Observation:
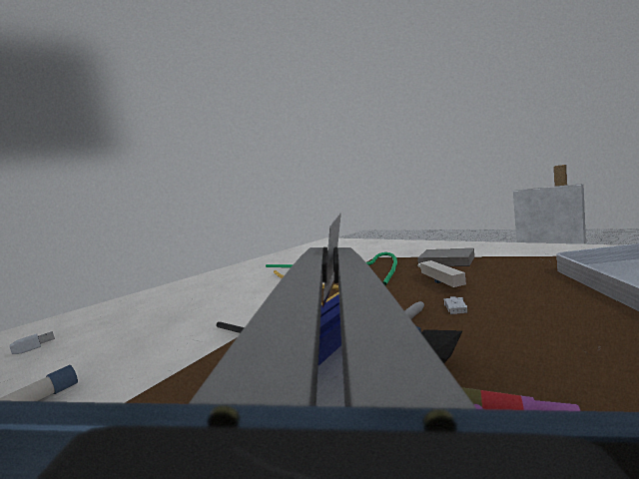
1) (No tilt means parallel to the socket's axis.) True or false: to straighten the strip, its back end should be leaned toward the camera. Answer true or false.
false
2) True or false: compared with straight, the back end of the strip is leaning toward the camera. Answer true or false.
true
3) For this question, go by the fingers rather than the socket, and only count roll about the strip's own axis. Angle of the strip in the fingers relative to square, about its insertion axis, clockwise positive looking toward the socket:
+12°
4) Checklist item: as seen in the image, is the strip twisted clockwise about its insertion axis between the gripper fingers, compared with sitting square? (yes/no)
Yes
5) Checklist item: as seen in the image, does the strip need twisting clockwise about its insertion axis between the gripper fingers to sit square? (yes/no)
No
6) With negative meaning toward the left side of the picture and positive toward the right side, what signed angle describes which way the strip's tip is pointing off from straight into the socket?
-3°
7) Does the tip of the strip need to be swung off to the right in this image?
Yes.
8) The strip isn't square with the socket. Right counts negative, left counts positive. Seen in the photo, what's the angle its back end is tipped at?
-3°
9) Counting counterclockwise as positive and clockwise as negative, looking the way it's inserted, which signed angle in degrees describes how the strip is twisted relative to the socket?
22°
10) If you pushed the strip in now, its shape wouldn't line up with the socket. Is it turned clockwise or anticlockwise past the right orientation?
It's turned anticlockwise past it.
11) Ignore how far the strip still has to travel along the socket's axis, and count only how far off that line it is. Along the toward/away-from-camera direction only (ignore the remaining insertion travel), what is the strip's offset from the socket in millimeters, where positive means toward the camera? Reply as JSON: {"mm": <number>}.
{"mm": 3.1}
